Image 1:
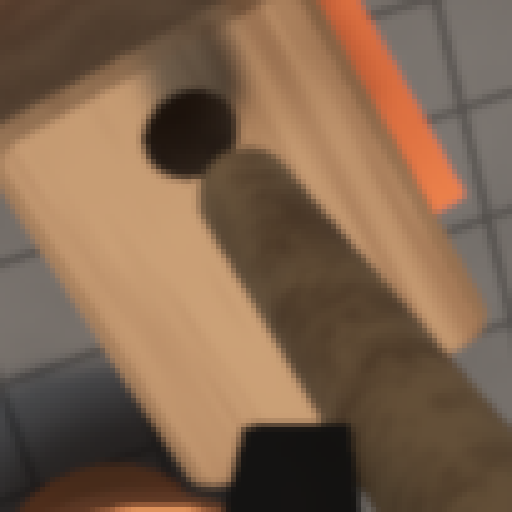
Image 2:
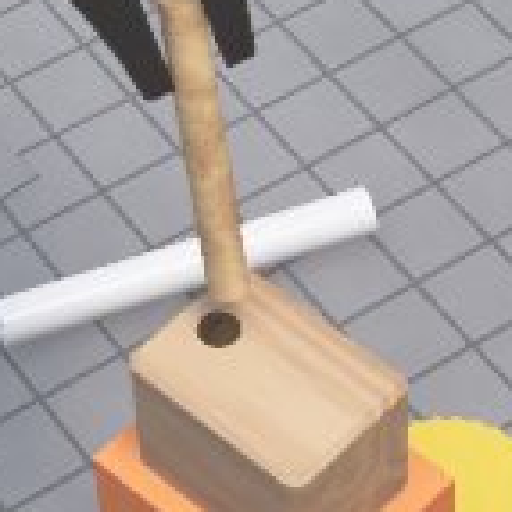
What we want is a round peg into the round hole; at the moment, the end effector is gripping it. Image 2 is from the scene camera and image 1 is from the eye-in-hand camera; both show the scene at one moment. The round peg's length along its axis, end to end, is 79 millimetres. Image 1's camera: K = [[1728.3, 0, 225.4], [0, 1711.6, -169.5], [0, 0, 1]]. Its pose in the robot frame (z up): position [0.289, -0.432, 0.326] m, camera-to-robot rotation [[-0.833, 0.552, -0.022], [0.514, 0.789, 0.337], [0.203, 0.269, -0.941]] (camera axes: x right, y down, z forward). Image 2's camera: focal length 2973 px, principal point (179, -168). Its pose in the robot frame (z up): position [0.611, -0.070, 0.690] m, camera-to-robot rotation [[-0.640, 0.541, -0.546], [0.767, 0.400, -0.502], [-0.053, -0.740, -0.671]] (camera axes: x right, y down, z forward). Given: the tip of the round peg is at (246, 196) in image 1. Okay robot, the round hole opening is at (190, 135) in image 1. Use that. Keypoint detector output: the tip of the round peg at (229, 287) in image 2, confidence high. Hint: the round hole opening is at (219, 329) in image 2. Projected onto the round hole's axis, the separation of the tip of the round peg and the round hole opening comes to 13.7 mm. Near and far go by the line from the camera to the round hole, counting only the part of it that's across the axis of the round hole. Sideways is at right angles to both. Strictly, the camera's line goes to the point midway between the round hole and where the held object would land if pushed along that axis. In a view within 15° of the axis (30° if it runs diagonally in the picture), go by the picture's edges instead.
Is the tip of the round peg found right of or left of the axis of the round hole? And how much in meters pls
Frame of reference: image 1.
0.003 m right
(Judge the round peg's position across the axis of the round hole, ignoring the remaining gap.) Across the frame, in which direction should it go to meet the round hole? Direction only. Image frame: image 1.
left
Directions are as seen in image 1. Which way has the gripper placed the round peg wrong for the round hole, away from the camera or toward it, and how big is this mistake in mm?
Away from the camera, 1 mm.
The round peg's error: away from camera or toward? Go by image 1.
Away from the camera.
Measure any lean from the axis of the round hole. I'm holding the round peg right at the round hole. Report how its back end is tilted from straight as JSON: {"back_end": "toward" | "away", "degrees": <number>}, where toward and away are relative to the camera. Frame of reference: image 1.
{"back_end": "toward", "degrees": 12}
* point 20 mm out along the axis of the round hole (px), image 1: (230, 229)
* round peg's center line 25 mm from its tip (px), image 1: (304, 277)
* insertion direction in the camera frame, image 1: [-0.20, -0.27, 0.94]
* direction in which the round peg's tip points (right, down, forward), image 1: [-0.18, -0.06, 0.98]
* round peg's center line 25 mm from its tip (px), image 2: (213, 197)
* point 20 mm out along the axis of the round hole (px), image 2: (215, 272)
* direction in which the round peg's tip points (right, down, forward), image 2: [0.14, 0.85, 0.51]
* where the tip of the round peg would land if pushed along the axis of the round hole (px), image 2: (231, 326)
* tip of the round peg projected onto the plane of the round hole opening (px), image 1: (218, 134)
